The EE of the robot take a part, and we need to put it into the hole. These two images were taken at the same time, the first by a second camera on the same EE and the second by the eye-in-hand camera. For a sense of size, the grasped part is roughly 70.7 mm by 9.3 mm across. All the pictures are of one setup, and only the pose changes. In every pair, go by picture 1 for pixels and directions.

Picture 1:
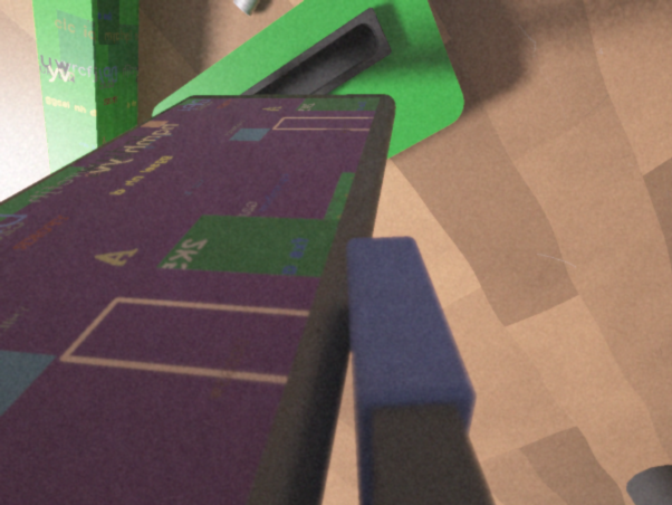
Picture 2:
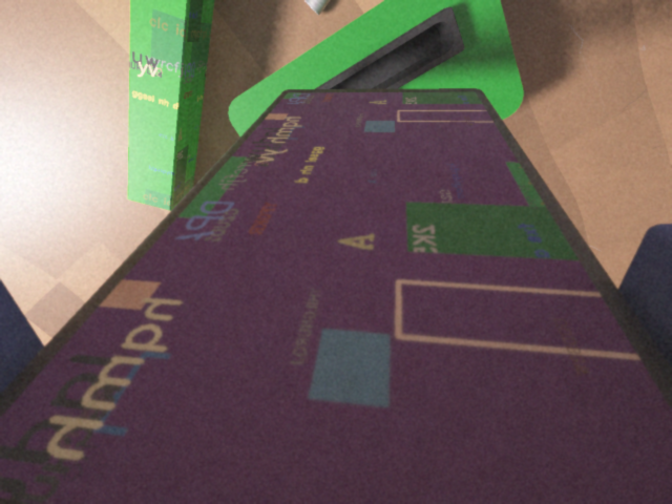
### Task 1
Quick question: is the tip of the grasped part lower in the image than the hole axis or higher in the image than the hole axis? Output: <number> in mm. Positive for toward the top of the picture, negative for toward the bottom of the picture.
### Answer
-3.7

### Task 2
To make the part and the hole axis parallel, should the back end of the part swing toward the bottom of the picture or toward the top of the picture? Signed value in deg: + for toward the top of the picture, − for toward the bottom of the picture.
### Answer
8

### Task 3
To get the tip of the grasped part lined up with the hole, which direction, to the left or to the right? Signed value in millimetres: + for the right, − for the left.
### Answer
-2.1

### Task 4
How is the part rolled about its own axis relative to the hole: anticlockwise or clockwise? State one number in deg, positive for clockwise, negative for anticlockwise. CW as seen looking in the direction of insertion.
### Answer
27

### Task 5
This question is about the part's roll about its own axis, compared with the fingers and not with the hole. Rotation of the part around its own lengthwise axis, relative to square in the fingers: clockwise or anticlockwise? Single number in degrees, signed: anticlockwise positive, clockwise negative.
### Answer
1

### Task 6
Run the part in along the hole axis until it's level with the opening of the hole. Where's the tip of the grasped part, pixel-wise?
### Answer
(298, 98)

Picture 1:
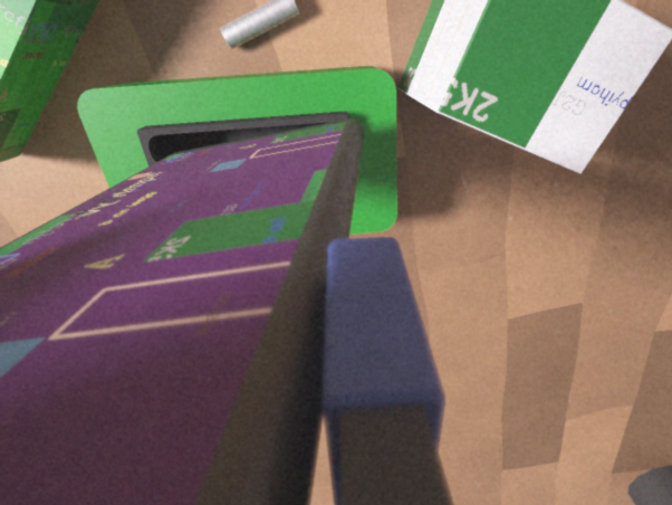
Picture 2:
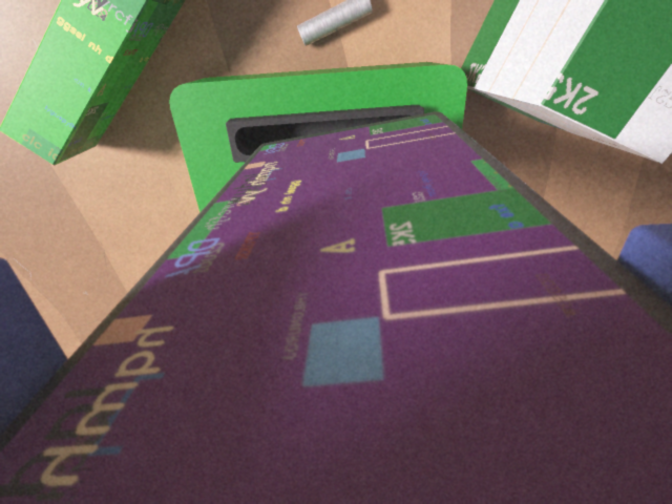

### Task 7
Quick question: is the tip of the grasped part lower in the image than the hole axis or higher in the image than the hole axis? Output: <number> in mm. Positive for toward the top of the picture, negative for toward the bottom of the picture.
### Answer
0.3

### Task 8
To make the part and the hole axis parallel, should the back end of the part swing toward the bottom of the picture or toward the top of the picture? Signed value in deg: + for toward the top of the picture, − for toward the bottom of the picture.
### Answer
1

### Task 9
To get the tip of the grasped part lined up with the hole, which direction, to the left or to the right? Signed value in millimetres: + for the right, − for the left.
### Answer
-8.0

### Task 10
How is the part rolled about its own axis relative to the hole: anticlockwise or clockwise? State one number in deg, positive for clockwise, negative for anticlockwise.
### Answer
-7

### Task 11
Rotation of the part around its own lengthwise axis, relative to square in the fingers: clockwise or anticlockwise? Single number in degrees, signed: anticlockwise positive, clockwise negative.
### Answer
9

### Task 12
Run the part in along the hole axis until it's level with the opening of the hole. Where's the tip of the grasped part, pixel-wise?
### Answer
(268, 143)

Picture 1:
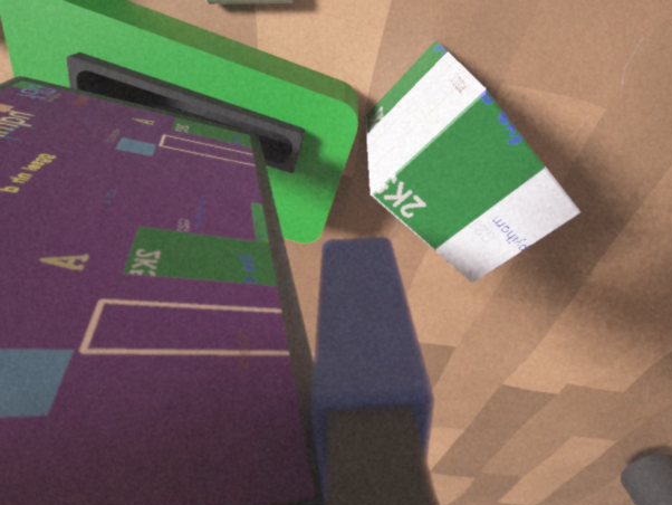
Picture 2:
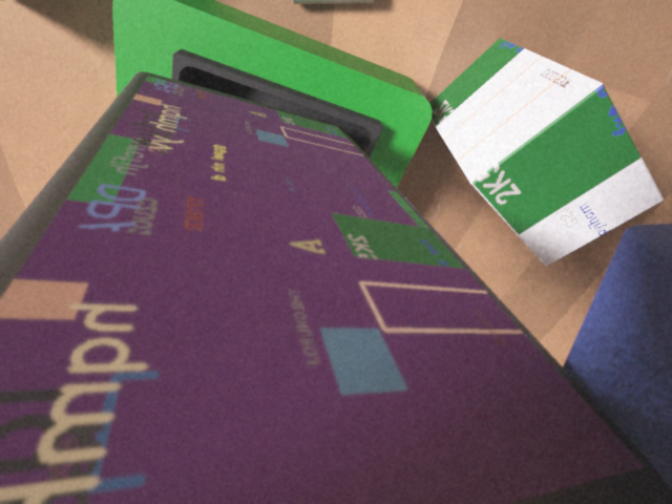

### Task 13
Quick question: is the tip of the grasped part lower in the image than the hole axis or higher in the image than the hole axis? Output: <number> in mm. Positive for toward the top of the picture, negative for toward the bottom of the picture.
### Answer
2.9

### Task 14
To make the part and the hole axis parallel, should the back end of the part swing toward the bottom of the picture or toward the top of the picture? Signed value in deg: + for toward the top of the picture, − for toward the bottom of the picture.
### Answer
-2

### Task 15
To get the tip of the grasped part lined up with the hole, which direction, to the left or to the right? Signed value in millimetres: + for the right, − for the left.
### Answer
9.2

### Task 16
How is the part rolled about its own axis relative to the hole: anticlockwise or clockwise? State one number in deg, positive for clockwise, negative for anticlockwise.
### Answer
0

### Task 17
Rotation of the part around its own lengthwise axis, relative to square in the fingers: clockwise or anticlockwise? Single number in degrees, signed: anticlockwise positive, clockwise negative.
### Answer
-20

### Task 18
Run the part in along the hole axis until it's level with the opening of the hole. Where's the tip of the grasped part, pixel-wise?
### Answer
(161, 112)

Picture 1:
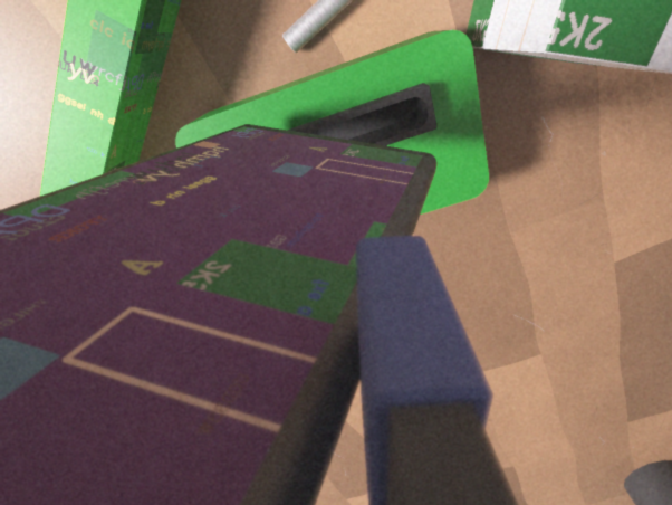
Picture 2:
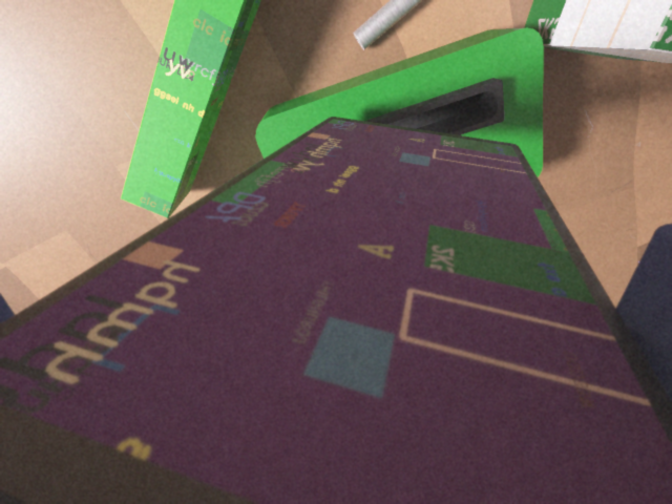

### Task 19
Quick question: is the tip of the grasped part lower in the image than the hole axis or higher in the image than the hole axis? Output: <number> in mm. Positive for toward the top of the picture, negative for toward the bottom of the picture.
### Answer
0.3

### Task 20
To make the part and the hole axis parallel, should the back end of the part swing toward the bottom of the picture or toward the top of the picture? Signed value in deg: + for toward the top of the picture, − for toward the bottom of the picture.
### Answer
0

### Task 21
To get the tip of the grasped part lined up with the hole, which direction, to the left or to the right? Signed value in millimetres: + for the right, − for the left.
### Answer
0.1

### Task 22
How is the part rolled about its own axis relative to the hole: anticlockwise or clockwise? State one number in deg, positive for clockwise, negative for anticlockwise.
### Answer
22

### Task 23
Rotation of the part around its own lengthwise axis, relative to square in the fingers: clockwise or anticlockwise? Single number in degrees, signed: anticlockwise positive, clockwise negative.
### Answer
-7

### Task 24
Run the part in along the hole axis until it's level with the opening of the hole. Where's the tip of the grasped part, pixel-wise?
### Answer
(333, 140)
